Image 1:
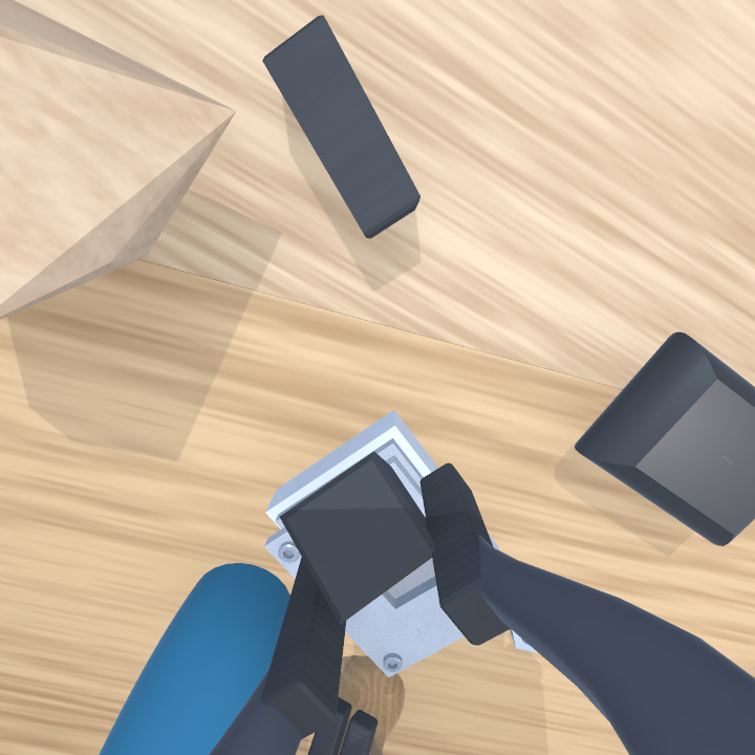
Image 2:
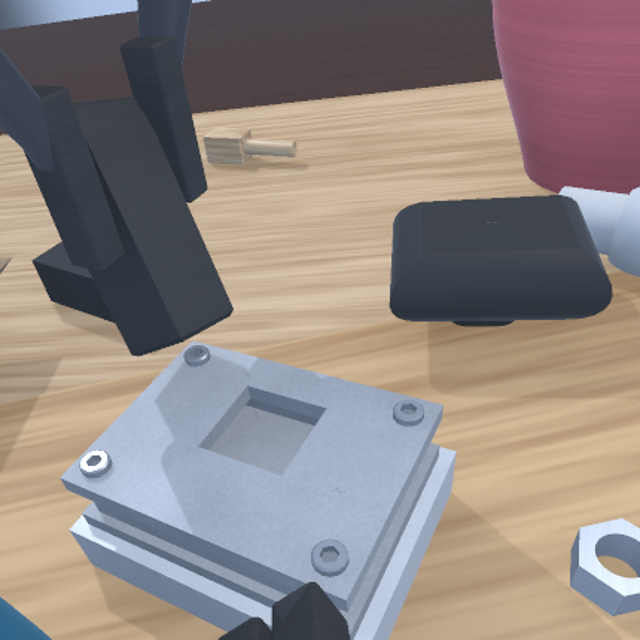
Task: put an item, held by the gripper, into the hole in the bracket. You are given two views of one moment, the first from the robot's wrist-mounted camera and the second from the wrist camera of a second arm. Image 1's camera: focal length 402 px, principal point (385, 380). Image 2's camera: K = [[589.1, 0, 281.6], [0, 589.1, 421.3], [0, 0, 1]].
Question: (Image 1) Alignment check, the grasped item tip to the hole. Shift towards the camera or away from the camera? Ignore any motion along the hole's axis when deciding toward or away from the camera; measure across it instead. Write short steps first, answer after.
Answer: Image 1: tip at (382, 514), hole at (403, 572)
Image 2: tip at (184, 336), hole at (263, 427)
Let g be the gap along the axis, d the offset away from image 1's camera, and s the offset to the right in image 1
s ≈ -5.3 mm
In image 1 it looks -14.3 mm out along the axis: 0.66 g + 0.75 d + 0.02 s = -14.3
In image 2 it looks 23.9 mm out along the axis: 0.71 g - 0.67 d + 0.21 s = 23.9
Solving: g = 9.5 mm, d = -27.3 mm
So: Away
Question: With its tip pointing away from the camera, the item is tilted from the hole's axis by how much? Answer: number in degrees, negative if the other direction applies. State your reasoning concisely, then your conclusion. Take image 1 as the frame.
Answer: Tip at (382, 514)
30 mm back along its center line: (370, 523)
If it were straight, that would be at (381, 605)
The difference has a component of 66.2 px towards the camera
At about 4.29 px/mm, that's 66.2 / 4.29 = 15.4 mm
Its rear end leans asin(15.4 / 30) = 31° that way, so its tip points away from the camera
So: +31
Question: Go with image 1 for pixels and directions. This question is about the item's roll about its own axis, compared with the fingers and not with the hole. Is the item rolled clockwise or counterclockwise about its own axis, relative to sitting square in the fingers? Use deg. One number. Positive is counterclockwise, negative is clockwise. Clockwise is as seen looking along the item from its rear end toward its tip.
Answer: +3
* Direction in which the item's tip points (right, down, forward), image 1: [0.07, 0.26, 0.96]
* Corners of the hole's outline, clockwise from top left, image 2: (247, 385), (326, 408), (281, 475), (198, 446)
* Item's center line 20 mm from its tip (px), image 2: (144, 251)
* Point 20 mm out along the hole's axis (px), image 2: (247, 352)
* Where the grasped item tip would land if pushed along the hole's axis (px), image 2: (194, 367)
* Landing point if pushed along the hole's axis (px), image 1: (382, 495)
